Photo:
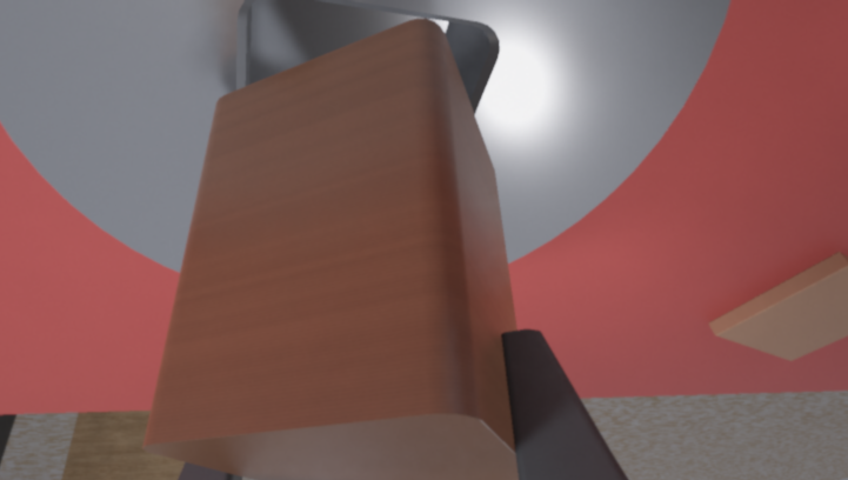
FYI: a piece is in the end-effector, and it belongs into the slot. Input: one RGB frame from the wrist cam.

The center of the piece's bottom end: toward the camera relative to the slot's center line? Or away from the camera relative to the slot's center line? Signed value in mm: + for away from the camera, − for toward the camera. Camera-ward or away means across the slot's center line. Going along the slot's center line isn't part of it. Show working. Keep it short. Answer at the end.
Leading end at [365, 145], slot at [356, 123]
Gap along the axis ≈ 8.8 mm
Pushed straight in, it lands at [362, 124]
Its miss has a component of 1.3 px away from the camera
Scale that way ≈ 3.22 px/mm
Offset = 1.3 / 3.22 = 0.4 mm
So: 0.4
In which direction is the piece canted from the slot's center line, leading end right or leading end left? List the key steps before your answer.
Leading end at [365, 145]
50 mm back along its center line: [362, 327]
If it were straight, that would be at [387, 310]
The difference has a component of 27.9 px left
At about 5.01 px/mm, that's 27.9 / 5.01 = 5.6 mm
Its tail end leans asin(5.6 / 50) = 6° that way, so its leading end points right
So: right
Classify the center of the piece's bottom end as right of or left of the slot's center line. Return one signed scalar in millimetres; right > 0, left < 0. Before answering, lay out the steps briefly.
Leading end at [365, 145], slot at [356, 123]
Gap along the axis ≈ 8.8 mm
Pushed straight in, it lands at [362, 124]
Its miss has a component of 5.8 px right
Scale that way ≈ 3.83 px/mm
Offset = 5.8 / 3.83 = 1.5 mm
So: 1.5
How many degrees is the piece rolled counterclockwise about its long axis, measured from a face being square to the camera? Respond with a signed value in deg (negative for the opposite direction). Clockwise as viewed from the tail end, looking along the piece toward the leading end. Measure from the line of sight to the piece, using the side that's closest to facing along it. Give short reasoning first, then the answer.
Across its leading end, its midline runs from [272, 175] to [473, 111]
Square to the camera, that would run from [255, 143] to [475, 147]
So it's rolled about 25° counterclockwise
So: 25
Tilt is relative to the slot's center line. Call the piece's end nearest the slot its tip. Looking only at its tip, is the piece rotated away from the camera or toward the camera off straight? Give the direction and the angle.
Toward the camera, 7°
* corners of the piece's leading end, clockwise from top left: [205, 102], [436, 9], [499, 182], [322, 229]
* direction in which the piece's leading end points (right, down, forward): [0.01, -0.87, 0.49]
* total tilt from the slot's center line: 10°
